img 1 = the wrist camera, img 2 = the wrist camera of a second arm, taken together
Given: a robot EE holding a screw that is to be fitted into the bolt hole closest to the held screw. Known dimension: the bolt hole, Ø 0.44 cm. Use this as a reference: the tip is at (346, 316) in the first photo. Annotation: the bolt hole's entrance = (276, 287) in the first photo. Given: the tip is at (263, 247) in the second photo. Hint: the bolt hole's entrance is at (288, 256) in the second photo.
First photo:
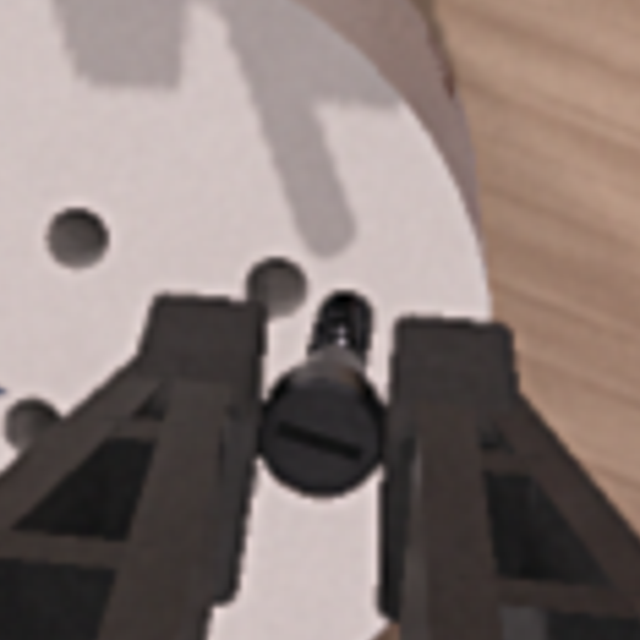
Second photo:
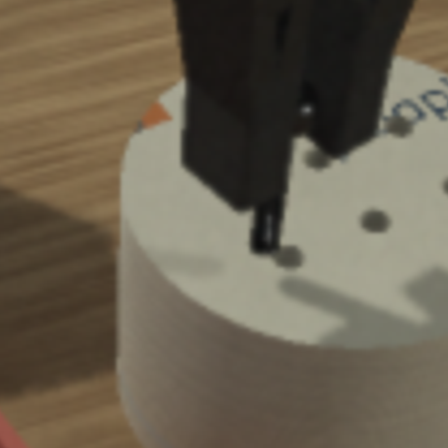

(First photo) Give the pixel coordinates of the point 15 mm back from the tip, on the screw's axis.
(328, 397)
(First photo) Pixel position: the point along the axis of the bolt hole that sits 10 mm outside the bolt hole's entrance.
(269, 332)
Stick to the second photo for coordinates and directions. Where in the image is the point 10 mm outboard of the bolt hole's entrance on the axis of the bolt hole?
(298, 197)
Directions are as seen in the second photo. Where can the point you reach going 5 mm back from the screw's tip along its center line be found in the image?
(268, 215)
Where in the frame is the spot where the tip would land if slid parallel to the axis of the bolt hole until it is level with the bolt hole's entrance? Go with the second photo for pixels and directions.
(260, 272)
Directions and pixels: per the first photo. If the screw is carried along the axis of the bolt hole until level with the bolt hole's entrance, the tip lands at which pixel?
(347, 297)
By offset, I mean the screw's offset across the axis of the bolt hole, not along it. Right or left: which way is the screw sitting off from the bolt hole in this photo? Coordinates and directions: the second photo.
left
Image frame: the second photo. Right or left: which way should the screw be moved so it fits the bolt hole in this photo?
right
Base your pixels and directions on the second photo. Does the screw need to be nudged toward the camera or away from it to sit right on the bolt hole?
Away from it
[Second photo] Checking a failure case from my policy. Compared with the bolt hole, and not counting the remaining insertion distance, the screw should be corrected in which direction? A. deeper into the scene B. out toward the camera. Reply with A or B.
A
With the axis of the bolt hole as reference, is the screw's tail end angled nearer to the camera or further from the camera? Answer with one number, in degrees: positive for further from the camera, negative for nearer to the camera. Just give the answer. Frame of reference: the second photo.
4
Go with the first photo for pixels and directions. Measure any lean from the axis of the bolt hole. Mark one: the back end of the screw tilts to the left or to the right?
left
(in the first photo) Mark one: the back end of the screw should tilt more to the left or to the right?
right
